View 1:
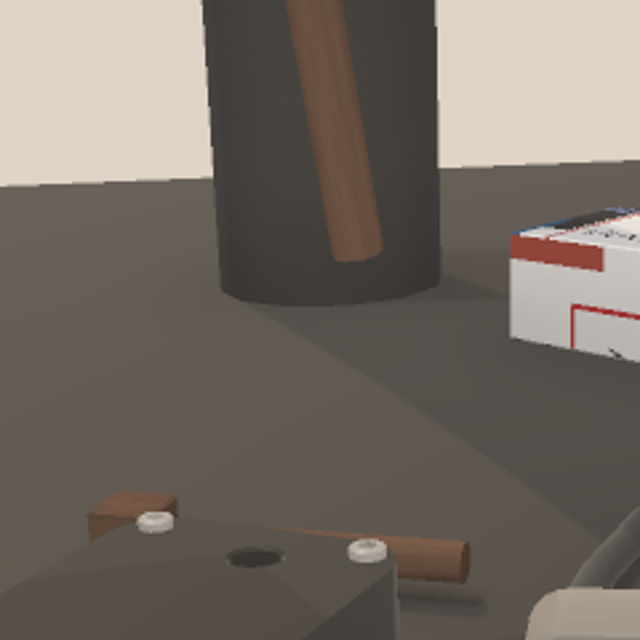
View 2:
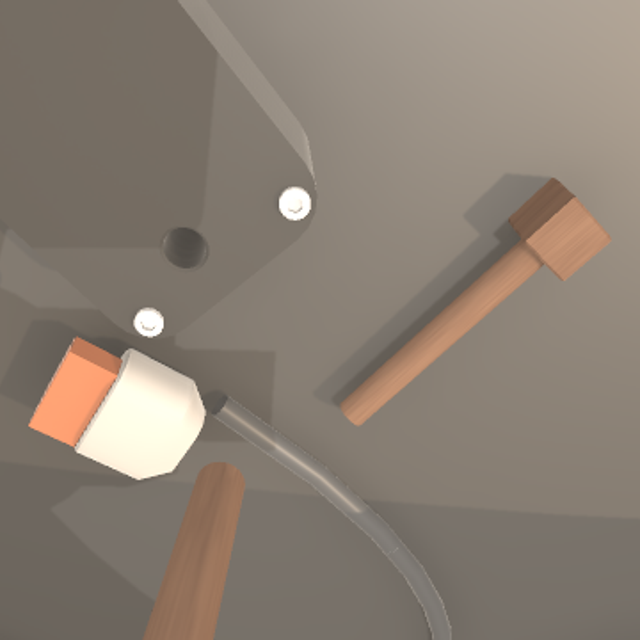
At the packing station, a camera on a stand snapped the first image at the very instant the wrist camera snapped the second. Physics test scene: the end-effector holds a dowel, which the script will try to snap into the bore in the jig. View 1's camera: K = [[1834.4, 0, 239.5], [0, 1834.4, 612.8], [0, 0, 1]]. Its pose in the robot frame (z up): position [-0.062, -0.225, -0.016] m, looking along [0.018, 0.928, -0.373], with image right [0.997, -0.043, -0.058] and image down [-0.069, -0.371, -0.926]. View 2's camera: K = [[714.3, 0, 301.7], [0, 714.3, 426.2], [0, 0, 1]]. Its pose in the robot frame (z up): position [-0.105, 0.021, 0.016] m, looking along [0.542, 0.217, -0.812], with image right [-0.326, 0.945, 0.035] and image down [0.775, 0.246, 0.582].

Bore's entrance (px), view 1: (255, 556)
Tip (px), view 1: (358, 252)
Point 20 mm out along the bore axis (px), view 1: (247, 421)
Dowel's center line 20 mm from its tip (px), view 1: (333, 113)
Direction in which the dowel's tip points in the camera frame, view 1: [0.20, 0.85, 0.48]
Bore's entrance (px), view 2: (184, 249)
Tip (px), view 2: (220, 483)
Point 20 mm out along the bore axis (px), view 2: (171, 298)
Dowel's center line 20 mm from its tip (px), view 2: (199, 562)
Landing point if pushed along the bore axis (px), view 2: (232, 351)
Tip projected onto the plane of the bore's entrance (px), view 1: (367, 516)

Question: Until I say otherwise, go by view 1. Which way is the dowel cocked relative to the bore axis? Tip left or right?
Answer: Right

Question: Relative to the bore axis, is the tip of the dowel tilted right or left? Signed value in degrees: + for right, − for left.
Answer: 8.1

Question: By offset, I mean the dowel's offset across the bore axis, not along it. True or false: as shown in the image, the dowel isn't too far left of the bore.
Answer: True

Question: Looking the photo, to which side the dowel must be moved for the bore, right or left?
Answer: Left

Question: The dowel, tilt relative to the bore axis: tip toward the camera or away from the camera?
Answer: Away

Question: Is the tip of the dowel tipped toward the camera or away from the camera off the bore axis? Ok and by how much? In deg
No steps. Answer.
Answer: Away, 7.6 degrees

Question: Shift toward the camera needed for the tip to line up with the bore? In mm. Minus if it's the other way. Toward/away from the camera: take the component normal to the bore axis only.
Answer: 14.9

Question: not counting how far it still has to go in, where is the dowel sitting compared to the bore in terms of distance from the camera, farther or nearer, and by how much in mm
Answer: farther, 14.9 mm

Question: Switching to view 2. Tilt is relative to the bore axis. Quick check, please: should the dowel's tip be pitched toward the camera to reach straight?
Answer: Yes

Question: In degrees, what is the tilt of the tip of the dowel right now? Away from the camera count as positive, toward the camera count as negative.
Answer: +9.3°
